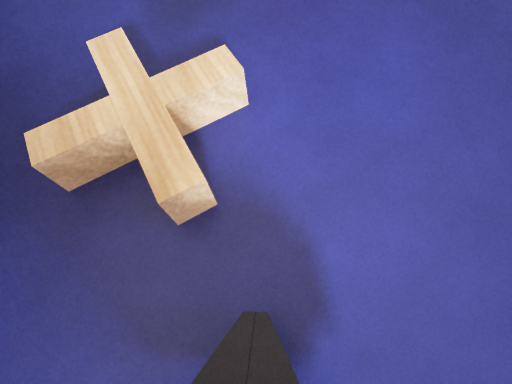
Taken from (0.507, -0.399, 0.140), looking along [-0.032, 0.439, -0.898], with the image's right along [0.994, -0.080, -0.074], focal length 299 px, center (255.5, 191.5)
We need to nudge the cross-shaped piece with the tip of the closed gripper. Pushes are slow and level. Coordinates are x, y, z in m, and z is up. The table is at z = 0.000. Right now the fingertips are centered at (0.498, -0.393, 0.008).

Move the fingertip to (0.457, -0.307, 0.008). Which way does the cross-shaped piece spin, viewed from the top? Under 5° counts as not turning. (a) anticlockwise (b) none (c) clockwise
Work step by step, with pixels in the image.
The push goes from (256, 322) to (169, 156).
In the image, it goes mostly up.
The center of mass is at (147, 117). Projected to the push's height, it's at (151, 124).
The push's line passes through the center of mass.
Pushing up, through the center of mass, slides it with almost no turn.
Answer: b

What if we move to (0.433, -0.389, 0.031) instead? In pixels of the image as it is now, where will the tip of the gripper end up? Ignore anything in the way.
(64, 325)
